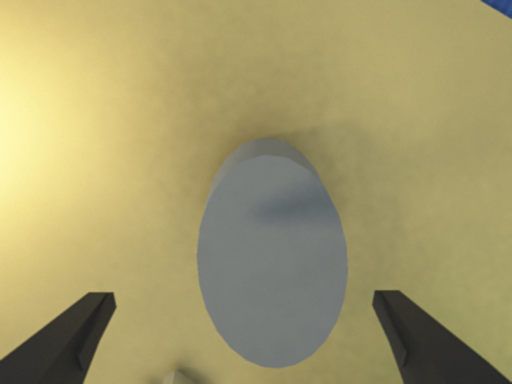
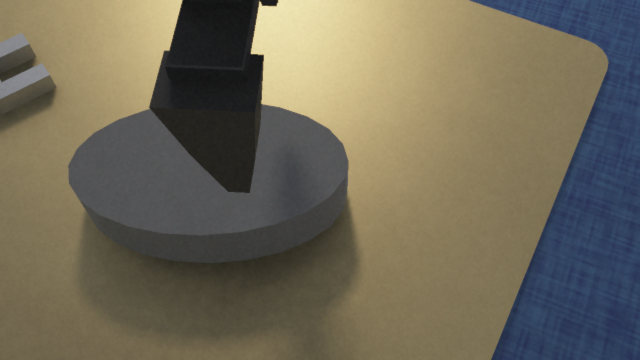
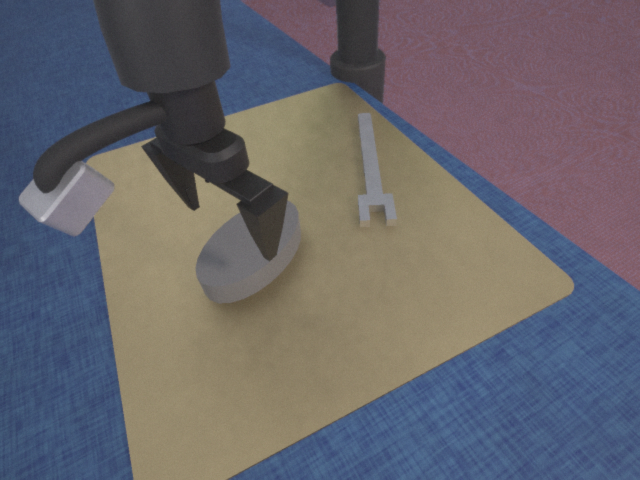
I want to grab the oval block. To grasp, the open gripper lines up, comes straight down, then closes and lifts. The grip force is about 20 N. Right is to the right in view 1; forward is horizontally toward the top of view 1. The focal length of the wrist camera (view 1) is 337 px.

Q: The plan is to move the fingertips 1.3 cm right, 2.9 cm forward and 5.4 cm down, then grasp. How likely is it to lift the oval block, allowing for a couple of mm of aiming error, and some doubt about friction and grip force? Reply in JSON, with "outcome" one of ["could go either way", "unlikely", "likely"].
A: {"outcome": "unlikely"}

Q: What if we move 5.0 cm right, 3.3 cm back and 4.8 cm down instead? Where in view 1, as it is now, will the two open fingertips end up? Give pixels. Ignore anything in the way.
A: [259, 282] and [429, 281]

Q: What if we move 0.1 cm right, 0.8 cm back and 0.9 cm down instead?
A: [130, 299] and [364, 297]

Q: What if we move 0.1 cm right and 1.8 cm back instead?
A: [126, 338] and [367, 335]

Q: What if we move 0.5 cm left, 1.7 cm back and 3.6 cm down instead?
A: [139, 273] and [329, 272]

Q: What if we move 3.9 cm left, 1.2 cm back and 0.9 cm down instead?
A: [23, 310] and [256, 308]
